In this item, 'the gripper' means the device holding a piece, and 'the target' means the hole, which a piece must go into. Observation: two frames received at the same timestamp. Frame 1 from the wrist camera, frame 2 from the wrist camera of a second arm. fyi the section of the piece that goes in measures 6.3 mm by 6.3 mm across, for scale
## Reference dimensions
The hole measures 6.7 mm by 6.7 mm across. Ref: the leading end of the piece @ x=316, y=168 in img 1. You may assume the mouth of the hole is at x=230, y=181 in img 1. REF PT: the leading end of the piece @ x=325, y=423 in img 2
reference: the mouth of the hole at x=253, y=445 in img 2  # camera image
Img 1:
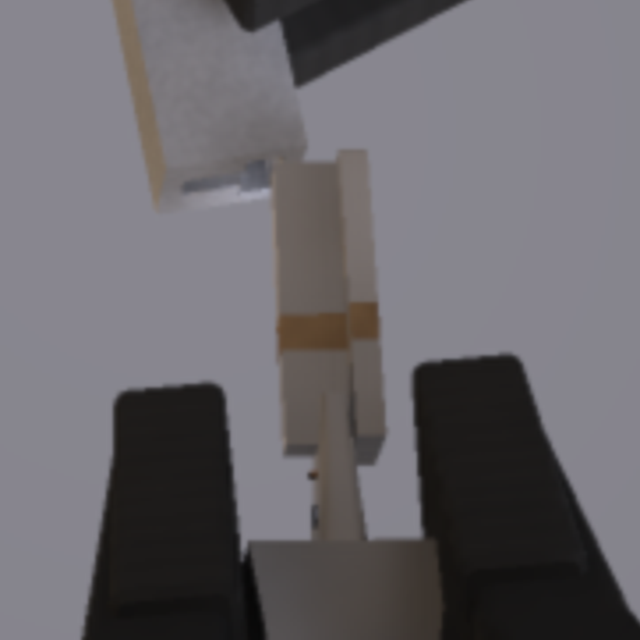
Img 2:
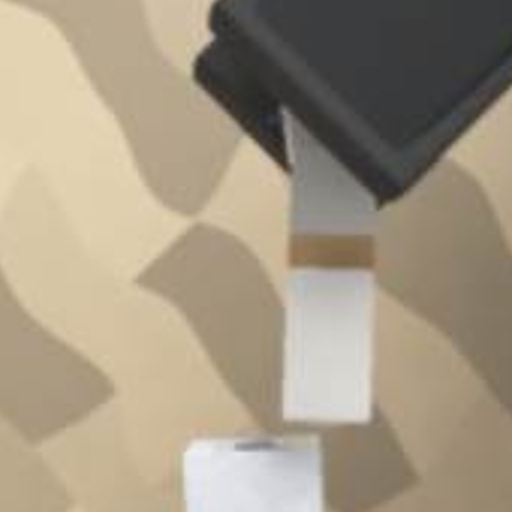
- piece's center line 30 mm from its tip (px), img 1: x=341, y=603
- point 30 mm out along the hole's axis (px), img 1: x=321, y=602
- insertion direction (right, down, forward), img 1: [-0.19, -0.92, 0.34]
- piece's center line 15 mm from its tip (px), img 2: x=331, y=223
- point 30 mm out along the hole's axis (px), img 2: x=230, y=51
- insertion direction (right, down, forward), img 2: [0.06, 0.99, 0.09]
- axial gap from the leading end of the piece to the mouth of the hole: 2.0 mm
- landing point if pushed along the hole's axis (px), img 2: x=326, y=450
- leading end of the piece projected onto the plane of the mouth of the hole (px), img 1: x=310, y=141
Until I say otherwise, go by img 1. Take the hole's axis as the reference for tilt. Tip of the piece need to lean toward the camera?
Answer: Yes
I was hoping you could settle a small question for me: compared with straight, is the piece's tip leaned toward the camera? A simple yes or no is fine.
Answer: No
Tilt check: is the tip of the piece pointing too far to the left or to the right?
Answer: right
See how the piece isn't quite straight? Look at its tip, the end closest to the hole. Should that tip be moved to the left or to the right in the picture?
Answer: Left
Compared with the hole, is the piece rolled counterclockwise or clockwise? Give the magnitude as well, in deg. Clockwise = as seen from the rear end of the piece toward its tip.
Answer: counterclockwise, 2°
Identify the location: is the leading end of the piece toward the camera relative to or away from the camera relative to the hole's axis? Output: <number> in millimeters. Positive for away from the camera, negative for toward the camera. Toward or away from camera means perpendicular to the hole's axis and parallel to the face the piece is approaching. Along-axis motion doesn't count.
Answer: -4.6
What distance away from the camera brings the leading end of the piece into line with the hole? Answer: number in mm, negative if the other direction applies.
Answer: 4.6
